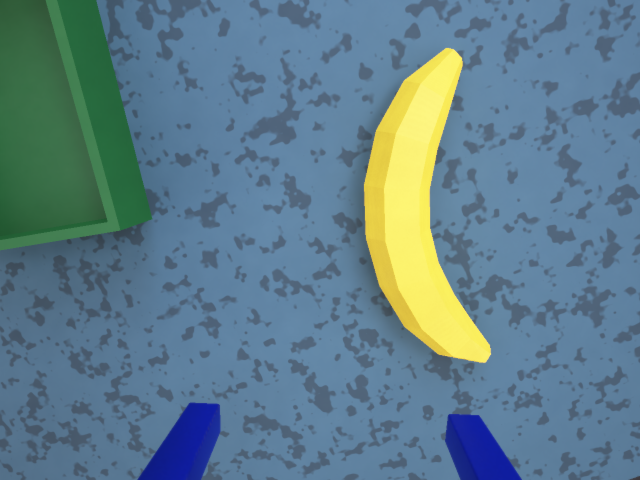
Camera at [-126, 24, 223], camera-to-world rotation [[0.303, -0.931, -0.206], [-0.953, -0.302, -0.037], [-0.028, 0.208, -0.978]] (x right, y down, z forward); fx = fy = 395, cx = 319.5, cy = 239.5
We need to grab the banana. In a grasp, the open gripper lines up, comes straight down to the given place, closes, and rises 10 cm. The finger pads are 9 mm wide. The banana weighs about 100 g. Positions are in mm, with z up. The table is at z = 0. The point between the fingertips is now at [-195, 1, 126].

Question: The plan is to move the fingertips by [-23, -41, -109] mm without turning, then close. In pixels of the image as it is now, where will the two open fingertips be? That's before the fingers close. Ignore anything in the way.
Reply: [333, 347] and [445, 352]

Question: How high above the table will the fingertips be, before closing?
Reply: 17 mm

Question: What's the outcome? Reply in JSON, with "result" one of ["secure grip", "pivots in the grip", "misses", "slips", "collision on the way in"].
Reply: {"result": "collision on the way in"}

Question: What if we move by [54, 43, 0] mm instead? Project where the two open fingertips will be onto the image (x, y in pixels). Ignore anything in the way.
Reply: [105, 188] and [359, 196]
